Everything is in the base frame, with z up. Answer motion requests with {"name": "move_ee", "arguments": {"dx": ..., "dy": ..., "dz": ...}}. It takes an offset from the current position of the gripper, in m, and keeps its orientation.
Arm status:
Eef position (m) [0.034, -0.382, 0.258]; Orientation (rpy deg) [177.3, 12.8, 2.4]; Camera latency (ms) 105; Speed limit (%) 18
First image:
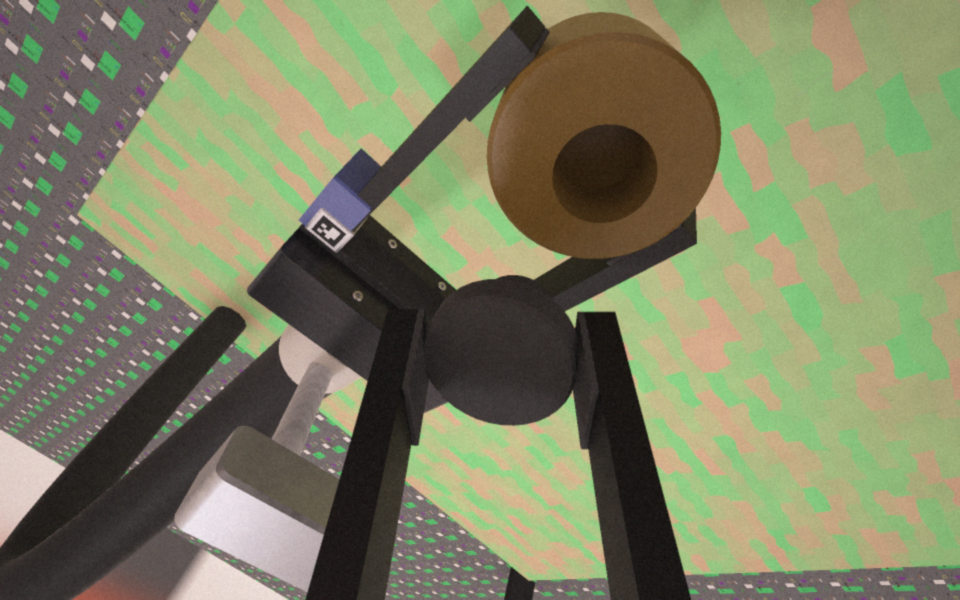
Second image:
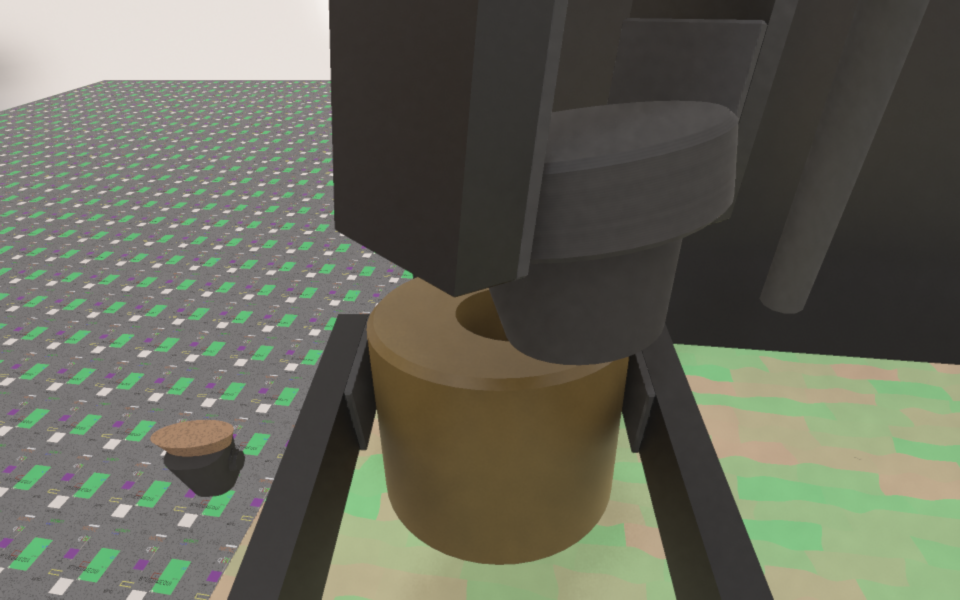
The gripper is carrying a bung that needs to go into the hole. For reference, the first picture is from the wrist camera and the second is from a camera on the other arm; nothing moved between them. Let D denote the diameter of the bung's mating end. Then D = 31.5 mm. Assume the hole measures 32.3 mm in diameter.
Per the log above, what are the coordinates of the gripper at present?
[0.034, -0.382, 0.258]
